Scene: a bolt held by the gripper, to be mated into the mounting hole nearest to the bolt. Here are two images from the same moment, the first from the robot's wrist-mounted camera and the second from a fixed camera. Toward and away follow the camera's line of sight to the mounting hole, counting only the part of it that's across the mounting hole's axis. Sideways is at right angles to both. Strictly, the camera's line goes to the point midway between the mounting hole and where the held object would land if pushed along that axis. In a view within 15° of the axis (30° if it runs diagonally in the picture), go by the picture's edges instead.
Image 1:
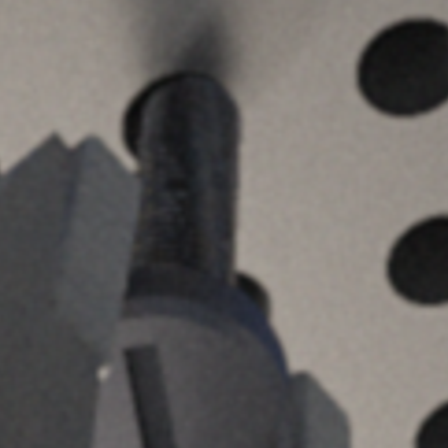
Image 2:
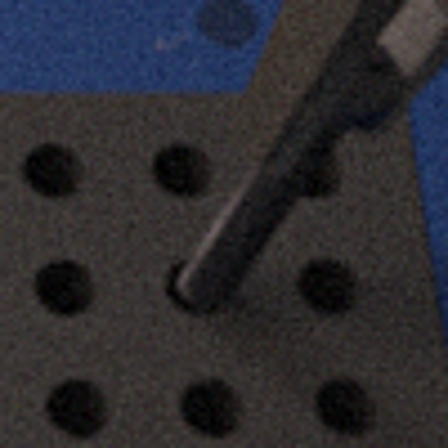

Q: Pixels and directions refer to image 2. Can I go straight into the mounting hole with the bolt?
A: No. Swing the bolt's rear end 11° to the left and 14° toward the viewer, pivoting on its tip. Move the bolt 1 mm to the left and 1 mm away from the viewer. Then push it straight in.
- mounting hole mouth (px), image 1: [179, 123]
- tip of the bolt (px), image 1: [193, 123]
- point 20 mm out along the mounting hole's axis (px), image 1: [222, 274]
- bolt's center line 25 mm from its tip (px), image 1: [178, 244]
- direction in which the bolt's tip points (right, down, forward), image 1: [0.00, -0.15, 0.99]
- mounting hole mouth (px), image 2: [197, 287]
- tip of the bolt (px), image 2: [203, 289]
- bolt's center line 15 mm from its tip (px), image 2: [245, 228]
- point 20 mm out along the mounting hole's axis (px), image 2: [219, 220]
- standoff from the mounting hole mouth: 1 mm
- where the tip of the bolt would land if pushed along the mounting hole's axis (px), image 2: [202, 293]
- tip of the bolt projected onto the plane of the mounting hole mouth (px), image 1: [190, 114]
